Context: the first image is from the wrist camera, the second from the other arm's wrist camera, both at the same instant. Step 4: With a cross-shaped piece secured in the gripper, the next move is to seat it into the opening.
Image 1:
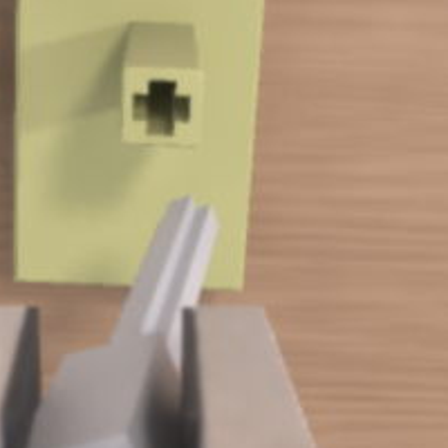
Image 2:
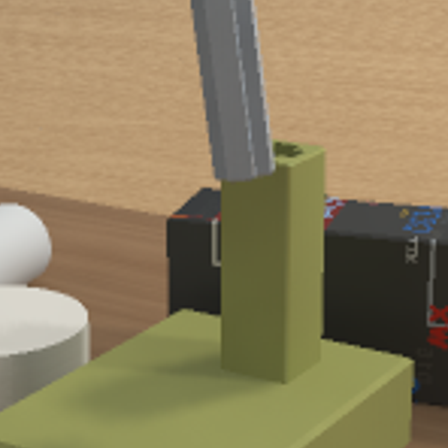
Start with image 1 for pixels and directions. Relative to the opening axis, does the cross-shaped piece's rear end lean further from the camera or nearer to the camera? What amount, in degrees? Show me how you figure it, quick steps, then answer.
If it were straight, the cross-shaped piece would be seen about 22° from end-on
It's seen about 22° from end-on
Its rear end leans 22 - 22 = 0°
=> 0°
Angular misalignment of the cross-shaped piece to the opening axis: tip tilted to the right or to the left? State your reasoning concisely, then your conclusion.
Tip at [189, 221]
50 mm back along its center line: [137, 369]
If it were straight, that would be at [201, 375]
The difference has a component of 64.2 px to the left
At about 8.39 px/mm, that's 64.2 / 8.39 = 7.7 mm
Its rear end leans asin(7.7 / 50) = 9° that way, so its tip points to the right
=> Right
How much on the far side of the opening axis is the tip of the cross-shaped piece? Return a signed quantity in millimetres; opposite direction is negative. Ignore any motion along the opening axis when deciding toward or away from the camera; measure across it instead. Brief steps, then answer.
Image 1: tip at [189, 221], opening at [161, 108]
Image 2: tip at [245, 176], opening at [273, 150]
Let g be the gap along the axis, d the offset away from image 1's camera, and s the offset to the right in image 1
s ≈ 3.7 mm
In image 1 it looks 18.4 mm out along the axis: 0.27 g + 0.96 d - 0.04 s = 18.4
In image 2 it looks -3.8 mm out along the axis: 0.97 g - 0.24 d - 0.1 s = -3.8
Solving: g = 1.2 mm, d = 19.0 mm
=> 19.0
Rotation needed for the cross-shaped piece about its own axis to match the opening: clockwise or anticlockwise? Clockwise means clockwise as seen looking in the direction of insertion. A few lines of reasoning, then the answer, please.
Across its tip, its midline runs from [165, 228] to [214, 214]
Matched to the opening, that would run from [163, 218] to [216, 224]
So it's rolled about 23° anticlockwise
=> Clockwise
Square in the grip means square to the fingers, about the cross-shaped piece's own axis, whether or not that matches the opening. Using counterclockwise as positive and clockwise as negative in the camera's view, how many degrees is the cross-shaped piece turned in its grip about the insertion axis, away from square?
+20°
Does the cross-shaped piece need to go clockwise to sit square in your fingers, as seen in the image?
Yes
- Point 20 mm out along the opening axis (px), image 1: [161, 146]
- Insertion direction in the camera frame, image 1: [0.00, -0.29, 0.96]
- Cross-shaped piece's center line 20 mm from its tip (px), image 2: [227, 40]
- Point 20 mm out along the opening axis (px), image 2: [275, 24]
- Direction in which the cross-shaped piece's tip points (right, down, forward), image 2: [0.14, 0.95, 0.28]
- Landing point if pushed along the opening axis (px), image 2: [245, 183]
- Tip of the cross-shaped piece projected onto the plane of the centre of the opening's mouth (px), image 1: [189, 218]
